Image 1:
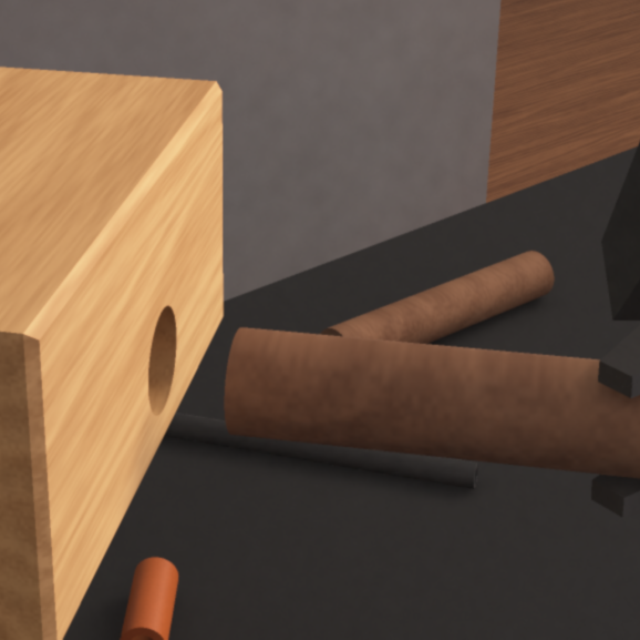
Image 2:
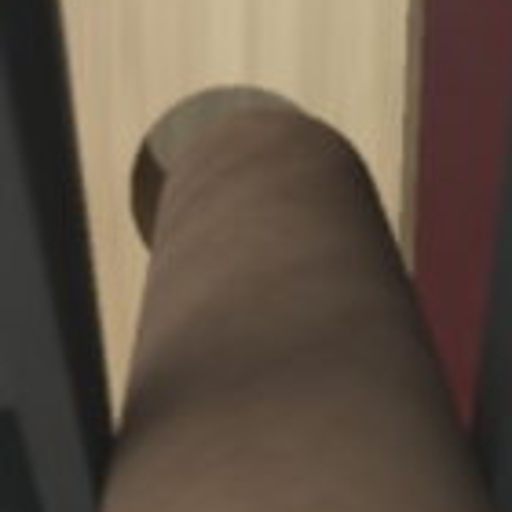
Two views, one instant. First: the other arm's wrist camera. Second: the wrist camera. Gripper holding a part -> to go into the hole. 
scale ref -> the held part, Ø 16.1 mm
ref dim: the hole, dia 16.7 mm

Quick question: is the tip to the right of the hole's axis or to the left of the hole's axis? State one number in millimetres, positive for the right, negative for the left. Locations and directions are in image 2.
2.2
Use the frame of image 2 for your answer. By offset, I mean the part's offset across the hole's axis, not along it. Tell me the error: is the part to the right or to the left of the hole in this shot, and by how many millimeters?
To the right, 2.2 millimeters
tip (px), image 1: [236, 380]
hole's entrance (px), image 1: [162, 360]
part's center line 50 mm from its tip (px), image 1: [577, 414]
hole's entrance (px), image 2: [236, 192]
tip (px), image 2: [269, 218]
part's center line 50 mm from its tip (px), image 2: [287, 423]
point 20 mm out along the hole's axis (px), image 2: [241, 243]
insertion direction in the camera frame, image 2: [-0.05, -0.31, 0.95]
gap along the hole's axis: 11.4 mm
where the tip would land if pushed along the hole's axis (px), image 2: [264, 191]
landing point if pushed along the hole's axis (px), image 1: [163, 373]
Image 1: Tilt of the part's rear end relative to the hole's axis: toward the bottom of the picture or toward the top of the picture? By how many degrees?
up, 1 degree
